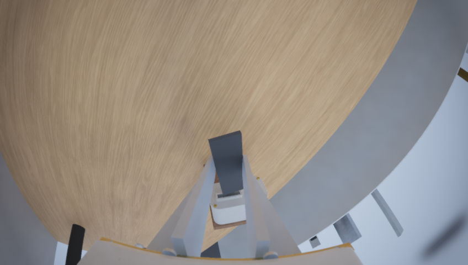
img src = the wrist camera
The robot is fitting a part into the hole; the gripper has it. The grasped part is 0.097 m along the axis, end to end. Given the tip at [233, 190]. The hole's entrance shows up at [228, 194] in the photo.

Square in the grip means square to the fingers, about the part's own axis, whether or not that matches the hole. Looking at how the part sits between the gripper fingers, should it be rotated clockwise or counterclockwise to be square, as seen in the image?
Clockwise

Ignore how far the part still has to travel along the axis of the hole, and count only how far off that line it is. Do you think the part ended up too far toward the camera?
No

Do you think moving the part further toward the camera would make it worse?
No

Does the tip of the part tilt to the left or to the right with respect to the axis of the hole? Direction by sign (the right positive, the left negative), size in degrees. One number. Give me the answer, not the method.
+4.1

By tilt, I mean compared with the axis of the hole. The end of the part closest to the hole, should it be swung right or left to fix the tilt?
It should be swung left.

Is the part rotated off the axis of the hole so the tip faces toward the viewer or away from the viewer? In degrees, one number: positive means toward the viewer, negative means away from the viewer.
-7.4

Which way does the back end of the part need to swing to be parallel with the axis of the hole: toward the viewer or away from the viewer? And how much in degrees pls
away, 7.4 degrees
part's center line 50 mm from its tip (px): [229, 169]
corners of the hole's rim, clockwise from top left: [217, 194], [239, 190], [240, 193], [217, 197]
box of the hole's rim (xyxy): [217, 190, 240, 197]
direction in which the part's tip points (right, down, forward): [0.06, 0.69, 0.72]
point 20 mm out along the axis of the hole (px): [228, 184]
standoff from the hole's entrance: 3.1 mm
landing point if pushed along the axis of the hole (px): [233, 192]
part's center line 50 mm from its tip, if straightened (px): [233, 163]
